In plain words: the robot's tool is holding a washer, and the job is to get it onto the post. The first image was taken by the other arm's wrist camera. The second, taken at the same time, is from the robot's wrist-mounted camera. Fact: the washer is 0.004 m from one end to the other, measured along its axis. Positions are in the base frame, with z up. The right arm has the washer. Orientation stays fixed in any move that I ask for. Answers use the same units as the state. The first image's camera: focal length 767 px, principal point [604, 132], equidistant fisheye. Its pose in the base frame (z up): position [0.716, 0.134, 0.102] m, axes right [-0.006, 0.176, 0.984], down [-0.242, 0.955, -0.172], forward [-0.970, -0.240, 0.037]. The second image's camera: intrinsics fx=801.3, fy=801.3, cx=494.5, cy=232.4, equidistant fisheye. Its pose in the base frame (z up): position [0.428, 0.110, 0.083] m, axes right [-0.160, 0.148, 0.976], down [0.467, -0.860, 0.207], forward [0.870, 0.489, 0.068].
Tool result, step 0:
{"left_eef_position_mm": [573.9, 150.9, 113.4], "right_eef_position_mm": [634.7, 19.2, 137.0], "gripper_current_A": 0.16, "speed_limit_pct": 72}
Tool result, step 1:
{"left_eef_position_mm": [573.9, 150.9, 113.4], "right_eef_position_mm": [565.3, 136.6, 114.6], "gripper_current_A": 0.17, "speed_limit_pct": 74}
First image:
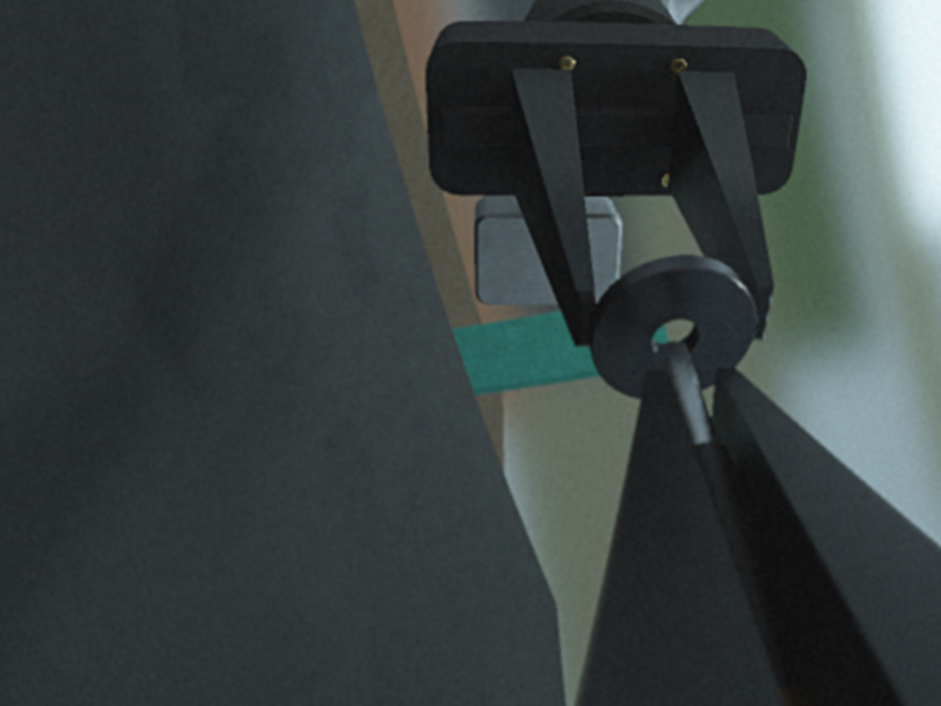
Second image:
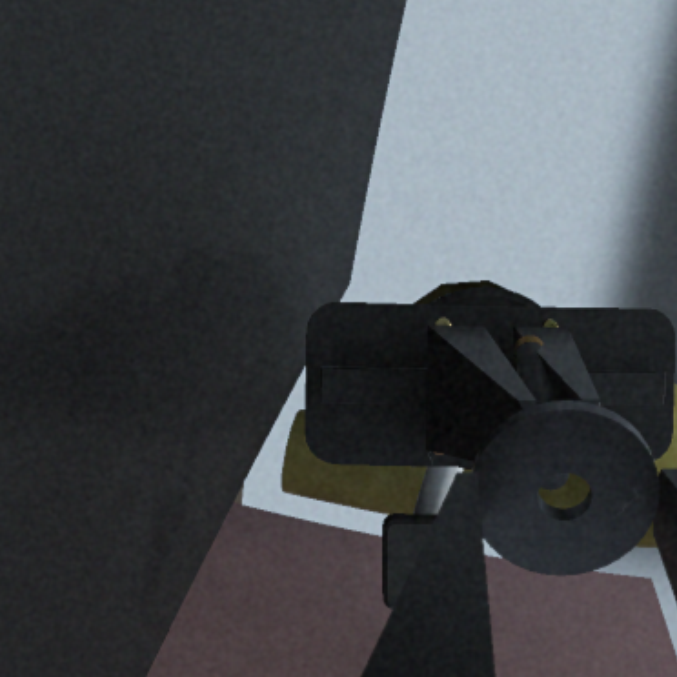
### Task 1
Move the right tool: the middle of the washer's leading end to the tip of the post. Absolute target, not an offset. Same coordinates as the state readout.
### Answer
[569.0, 139.0, 112.9]
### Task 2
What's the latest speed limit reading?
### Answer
74%
